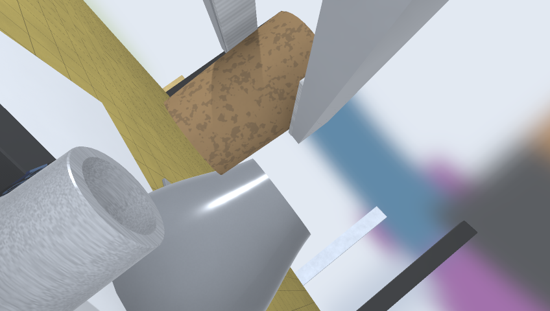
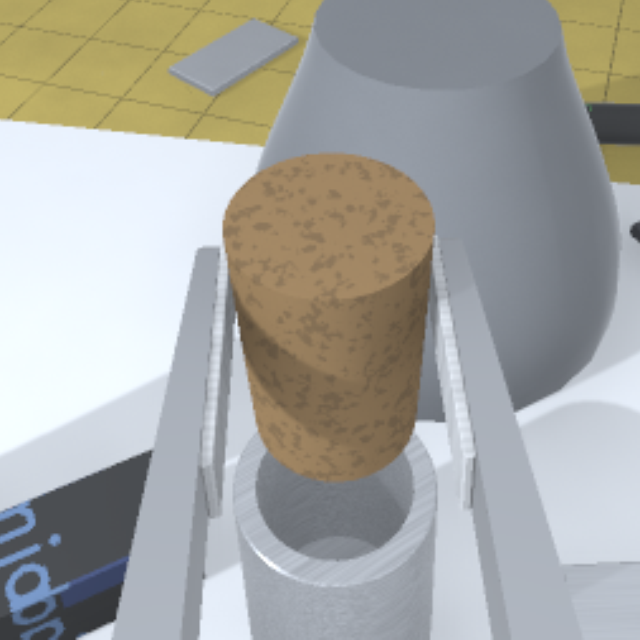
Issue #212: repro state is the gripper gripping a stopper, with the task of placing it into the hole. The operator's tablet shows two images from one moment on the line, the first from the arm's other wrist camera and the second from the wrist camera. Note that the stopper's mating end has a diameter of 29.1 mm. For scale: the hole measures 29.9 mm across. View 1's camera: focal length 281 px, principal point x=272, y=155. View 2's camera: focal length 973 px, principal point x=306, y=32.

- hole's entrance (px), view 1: x=123, y=195
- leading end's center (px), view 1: x=194, y=139
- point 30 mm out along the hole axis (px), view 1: x=202, y=137
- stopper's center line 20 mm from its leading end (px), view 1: x=247, y=100
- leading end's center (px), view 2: x=335, y=408
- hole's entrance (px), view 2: x=334, y=482
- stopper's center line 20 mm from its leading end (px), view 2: x=332, y=325
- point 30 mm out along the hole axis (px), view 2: x=330, y=376
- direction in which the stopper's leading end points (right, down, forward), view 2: [0.04, 0.85, 0.52]
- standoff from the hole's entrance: 28.2 mm
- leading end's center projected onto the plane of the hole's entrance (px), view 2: x=339, y=507
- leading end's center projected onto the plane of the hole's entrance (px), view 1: x=115, y=196
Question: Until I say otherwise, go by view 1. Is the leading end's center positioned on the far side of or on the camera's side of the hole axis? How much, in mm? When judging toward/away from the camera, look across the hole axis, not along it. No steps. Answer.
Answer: 5.0 mm to the camera's side
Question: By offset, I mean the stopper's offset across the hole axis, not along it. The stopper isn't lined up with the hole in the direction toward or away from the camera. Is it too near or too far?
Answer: Too near
